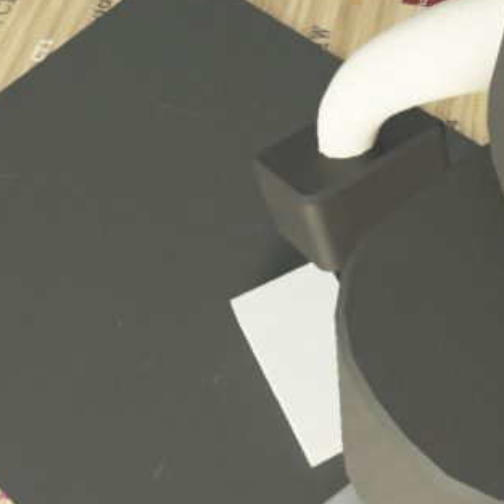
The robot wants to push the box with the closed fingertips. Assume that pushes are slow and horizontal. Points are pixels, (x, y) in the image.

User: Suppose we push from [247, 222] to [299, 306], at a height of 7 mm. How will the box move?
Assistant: It slides along with almost no turn.
